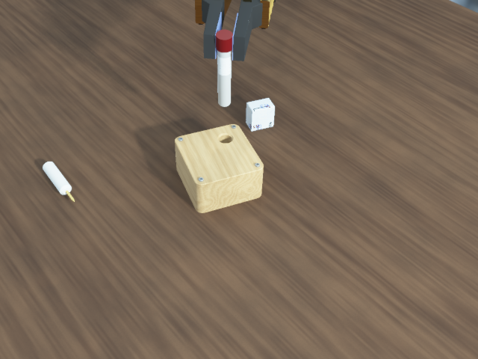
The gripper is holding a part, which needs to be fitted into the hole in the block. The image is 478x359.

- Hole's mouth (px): [225, 138]
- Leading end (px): [224, 102]
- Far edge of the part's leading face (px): [224, 99]
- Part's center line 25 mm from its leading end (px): [224, 80]
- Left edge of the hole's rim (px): [218, 138]
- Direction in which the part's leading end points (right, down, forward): [-0.02, 0.64, 0.77]
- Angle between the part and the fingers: 97°
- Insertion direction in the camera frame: [-0.02, 0.72, 0.69]
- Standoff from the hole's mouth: 36.4 mm
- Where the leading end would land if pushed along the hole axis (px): [224, 136]
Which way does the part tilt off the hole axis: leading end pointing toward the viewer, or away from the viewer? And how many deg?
6° away
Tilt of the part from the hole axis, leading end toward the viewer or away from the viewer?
Away
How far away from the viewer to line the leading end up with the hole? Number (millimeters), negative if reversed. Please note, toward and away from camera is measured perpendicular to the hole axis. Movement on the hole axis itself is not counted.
-2.8
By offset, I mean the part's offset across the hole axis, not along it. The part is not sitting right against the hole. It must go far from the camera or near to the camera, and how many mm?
Near to the camera, by 2.8 mm.
